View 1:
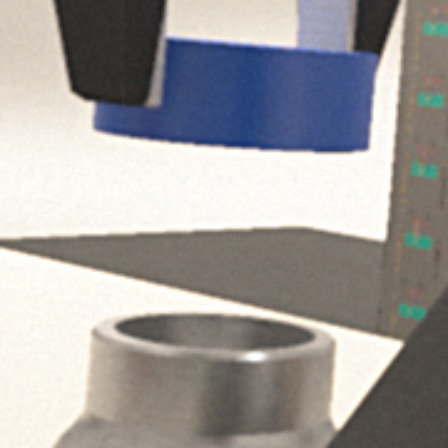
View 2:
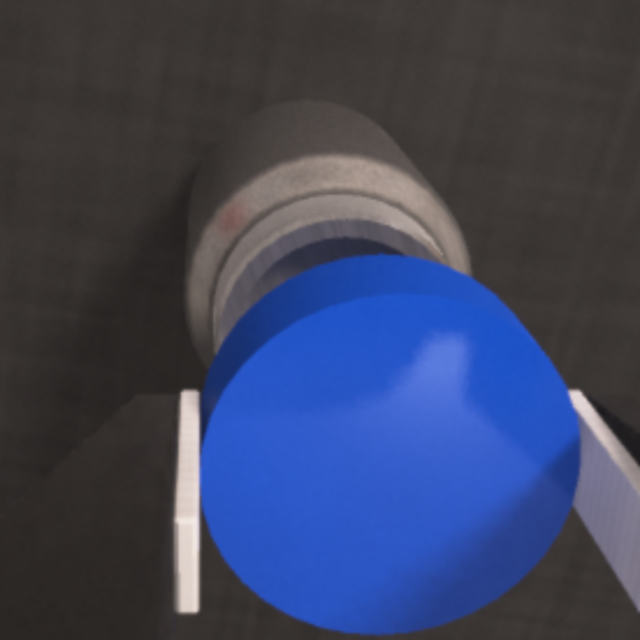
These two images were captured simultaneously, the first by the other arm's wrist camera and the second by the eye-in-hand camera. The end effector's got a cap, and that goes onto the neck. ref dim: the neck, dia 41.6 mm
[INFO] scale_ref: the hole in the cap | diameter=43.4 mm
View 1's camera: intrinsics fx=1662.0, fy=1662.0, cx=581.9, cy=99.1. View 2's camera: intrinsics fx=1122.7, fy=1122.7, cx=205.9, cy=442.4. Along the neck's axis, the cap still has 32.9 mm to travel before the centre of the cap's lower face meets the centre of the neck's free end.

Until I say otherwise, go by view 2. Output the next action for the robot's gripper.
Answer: It's lined up and straight, so guide it straight on.
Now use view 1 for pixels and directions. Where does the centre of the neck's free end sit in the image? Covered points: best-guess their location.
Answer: (216, 330)
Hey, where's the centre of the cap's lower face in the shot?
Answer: (233, 139)
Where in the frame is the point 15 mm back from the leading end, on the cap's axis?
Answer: (240, 52)
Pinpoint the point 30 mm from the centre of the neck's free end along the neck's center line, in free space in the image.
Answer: (230, 156)
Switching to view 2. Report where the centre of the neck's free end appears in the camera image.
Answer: (341, 339)
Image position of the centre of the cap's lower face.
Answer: (371, 421)
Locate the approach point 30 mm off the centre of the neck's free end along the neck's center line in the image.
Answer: (364, 413)
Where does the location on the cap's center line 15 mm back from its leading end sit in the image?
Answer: (387, 470)
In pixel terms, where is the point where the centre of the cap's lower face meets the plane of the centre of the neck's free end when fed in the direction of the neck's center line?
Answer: (344, 338)
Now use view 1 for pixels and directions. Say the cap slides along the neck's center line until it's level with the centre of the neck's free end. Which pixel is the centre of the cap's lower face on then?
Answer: (217, 330)
